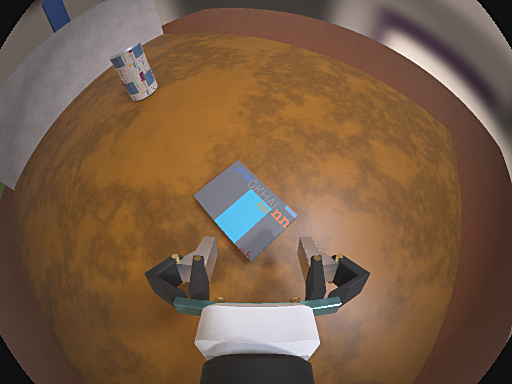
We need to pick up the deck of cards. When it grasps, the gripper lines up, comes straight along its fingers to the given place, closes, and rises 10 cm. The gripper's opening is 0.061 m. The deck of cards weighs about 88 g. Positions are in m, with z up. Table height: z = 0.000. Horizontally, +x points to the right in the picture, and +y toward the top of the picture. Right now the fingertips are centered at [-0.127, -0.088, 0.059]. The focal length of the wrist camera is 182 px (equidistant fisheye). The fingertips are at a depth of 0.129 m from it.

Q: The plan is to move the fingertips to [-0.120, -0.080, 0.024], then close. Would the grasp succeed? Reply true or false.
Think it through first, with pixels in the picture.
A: Open fingertips: [232, 242] and [296, 242]
Their height above the table: 0.024 m
Way in: clear.
The fingers overlap it by 0.001 m from their tips.
They meet a corner or a slope.
That's too steep for friction to hold.
Answer: false
